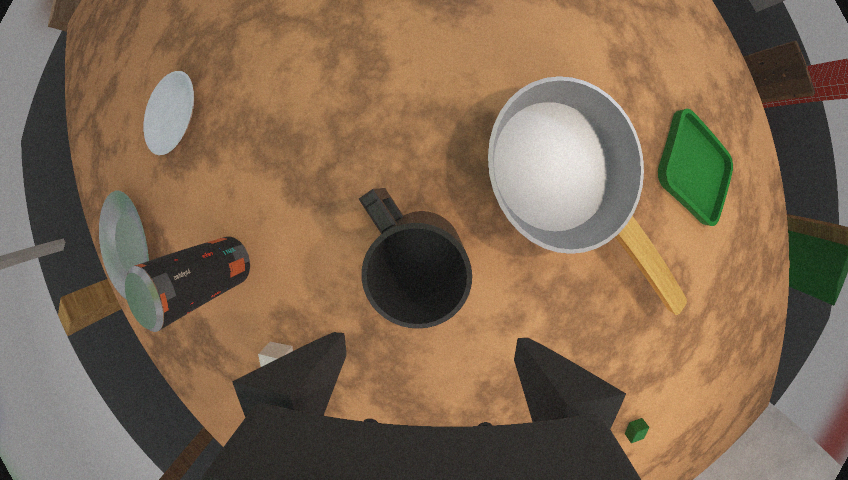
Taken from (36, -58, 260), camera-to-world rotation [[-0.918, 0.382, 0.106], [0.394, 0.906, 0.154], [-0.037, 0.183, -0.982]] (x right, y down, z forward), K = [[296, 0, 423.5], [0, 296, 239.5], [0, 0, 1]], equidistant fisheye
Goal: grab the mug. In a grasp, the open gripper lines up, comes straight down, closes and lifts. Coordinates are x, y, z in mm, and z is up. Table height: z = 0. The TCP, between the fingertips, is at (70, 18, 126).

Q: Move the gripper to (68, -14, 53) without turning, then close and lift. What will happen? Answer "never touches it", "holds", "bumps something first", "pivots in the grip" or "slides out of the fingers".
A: holds

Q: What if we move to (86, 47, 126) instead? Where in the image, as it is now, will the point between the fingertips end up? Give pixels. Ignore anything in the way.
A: (423, 397)

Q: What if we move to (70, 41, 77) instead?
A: (444, 338)

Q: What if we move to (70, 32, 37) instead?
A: (439, 306)

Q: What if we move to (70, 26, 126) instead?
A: (436, 361)
